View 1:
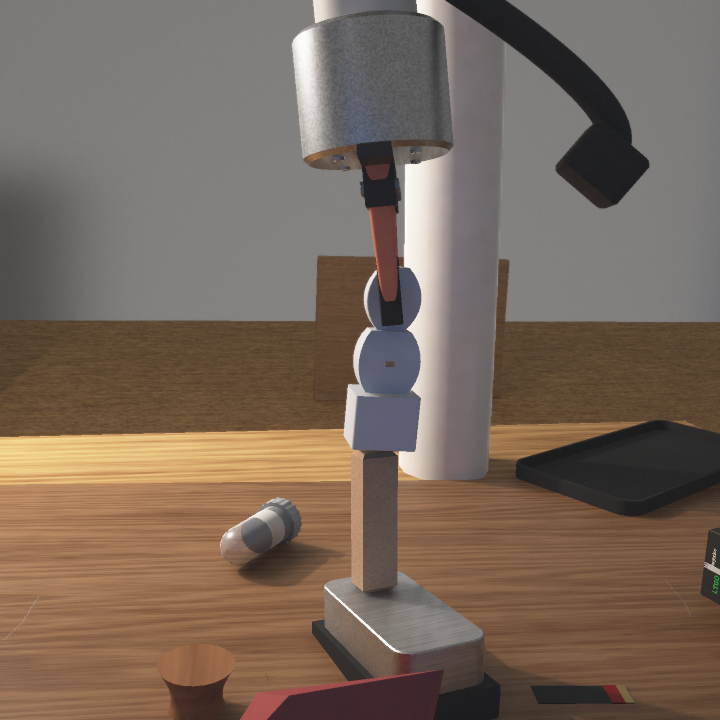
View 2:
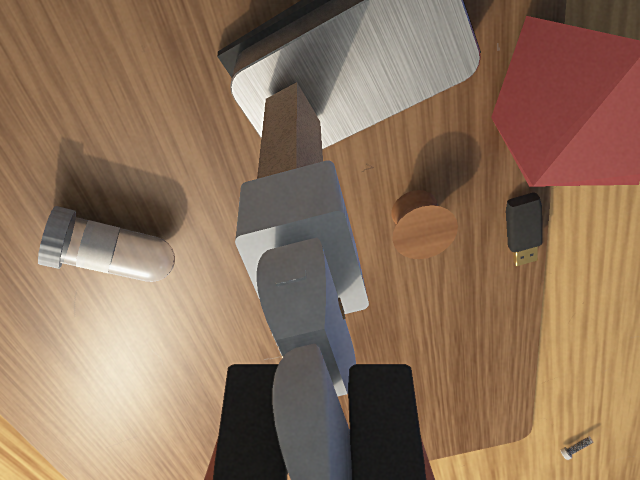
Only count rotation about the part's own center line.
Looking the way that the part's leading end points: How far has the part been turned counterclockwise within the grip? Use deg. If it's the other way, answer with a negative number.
14
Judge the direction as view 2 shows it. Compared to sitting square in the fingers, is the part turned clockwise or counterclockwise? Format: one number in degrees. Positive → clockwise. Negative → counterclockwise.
-14
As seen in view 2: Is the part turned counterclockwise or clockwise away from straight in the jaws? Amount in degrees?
Counterclockwise, 14°
